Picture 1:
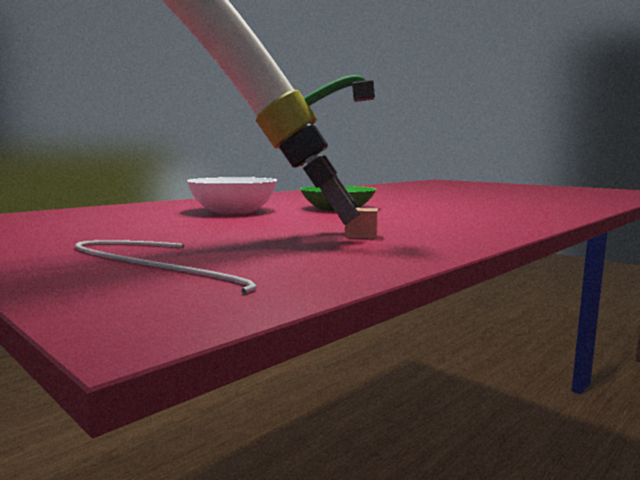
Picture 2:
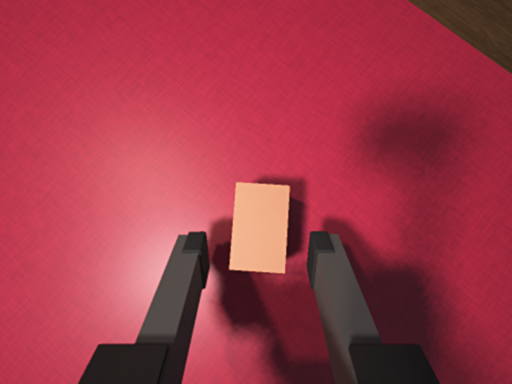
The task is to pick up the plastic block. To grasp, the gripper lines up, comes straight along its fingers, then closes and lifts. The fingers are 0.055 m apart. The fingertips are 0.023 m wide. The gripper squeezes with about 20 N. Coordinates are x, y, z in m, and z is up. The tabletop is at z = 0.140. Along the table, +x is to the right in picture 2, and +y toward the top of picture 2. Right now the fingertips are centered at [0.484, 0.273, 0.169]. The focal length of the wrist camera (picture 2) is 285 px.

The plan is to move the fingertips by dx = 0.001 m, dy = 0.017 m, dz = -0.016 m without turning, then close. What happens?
It's held firmly, and lifts cleanly.

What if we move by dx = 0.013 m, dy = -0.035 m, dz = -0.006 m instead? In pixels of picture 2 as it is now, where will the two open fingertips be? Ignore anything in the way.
[232, 312] and [330, 312]

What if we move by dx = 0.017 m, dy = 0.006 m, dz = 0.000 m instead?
[239, 238] and [338, 238]

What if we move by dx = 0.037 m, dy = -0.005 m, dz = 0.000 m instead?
[275, 259] and [375, 259]

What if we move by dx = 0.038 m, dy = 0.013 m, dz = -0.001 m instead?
[277, 226] and [375, 226]

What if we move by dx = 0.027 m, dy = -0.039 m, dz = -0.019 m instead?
[257, 313] and [348, 313]

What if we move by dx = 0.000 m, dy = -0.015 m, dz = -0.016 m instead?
[212, 272] and [303, 272]

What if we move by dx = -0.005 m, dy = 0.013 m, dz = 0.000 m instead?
[200, 226] and [298, 225]
